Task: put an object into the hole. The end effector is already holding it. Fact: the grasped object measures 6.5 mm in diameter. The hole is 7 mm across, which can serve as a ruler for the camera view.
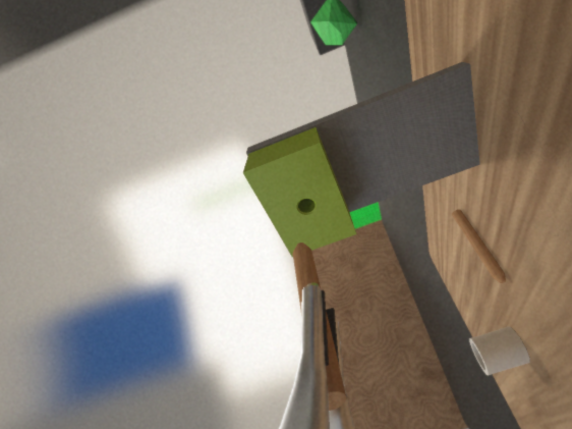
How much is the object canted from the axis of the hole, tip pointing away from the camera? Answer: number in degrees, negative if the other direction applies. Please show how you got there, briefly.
Tip at (301, 246)
30 mm back along its center line: (314, 319)
If it were straight, that would be at (305, 323)
The difference has a component of 2.6 px closer to the camera
At about 2.53 px/mm, that's 2.6 / 2.53 = 1.0 mm
Its tail end leans asin(1.0 / 30) = 2° that way, so its tip points farther from the camera
So: 2

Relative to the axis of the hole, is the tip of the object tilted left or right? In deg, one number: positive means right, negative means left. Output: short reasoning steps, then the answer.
Tip at (301, 246)
30 mm back along its center line: (314, 319)
If it were straight, that would be at (305, 323)
The difference has a component of 9.9 px right
At about 3.92 px/mm, that's 9.9 / 3.92 = 2.5 mm
Its tail end leans asin(2.5 / 30) = 5° that way, so its tip points left
So: -5

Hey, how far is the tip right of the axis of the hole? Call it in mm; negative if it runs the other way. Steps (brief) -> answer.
Tip at (301, 246), hole at (306, 206)
Gap along the axis ≈ 23.3 mm
Pushed straight in, it lands at (299, 209)
Its miss has a component of 7.8 px left
Scale that way ≈ 2.42 px/mm
Offset = 7.8 / 2.42 = 3.2 mm
So: -3.2

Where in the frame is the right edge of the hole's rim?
(315, 205)

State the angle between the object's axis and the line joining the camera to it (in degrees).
39

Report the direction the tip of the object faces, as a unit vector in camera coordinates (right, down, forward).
[-0.19, -0.45, 0.87]

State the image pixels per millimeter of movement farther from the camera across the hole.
2.0

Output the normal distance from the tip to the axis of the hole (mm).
3.4
